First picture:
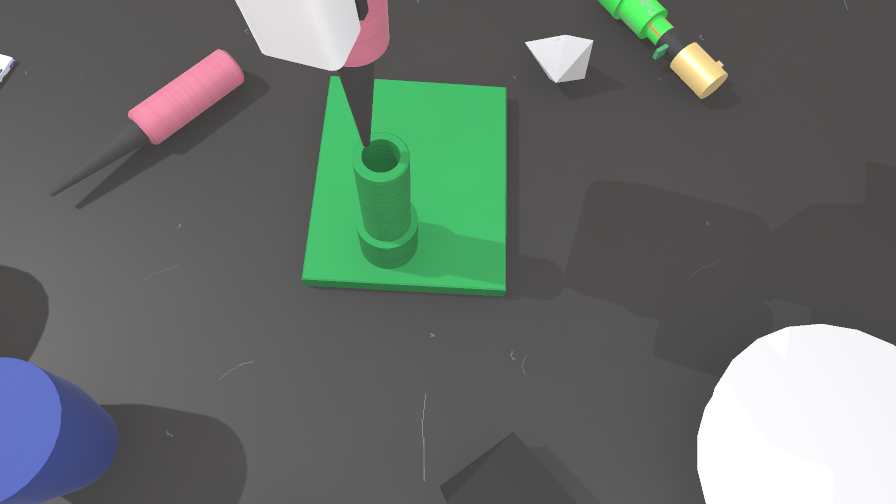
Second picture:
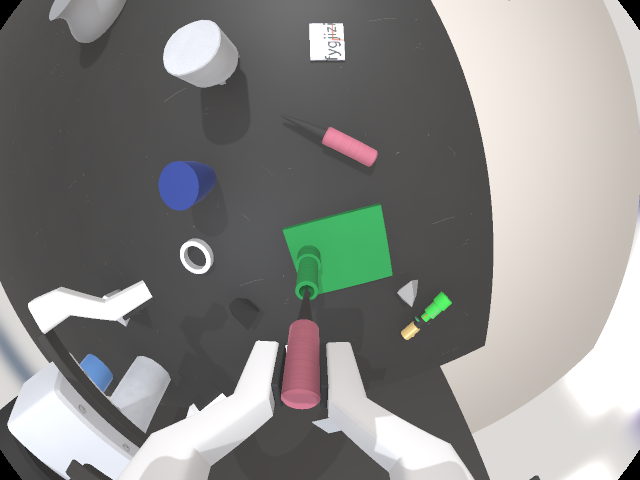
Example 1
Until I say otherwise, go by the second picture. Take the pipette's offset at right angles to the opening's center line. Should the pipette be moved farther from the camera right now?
Yes
